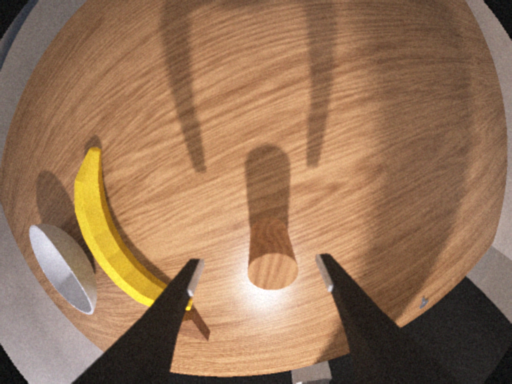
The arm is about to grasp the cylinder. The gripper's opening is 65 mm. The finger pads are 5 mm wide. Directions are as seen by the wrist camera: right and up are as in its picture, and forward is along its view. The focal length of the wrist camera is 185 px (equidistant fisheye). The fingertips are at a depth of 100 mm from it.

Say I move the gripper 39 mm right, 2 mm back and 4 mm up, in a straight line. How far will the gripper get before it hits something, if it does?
About 26 mm

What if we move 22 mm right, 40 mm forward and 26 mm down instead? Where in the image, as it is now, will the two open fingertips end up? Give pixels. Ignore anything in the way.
(246, 273) and (323, 267)

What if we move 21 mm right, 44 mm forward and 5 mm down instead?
(245, 248) and (323, 243)

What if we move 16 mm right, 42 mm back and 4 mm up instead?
(215, 293) and (380, 275)

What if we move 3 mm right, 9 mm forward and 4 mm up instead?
(213, 251) and (316, 246)

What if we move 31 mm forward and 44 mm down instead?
(218, 295) and (298, 293)

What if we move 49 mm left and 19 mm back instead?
(120, 262) and (226, 272)
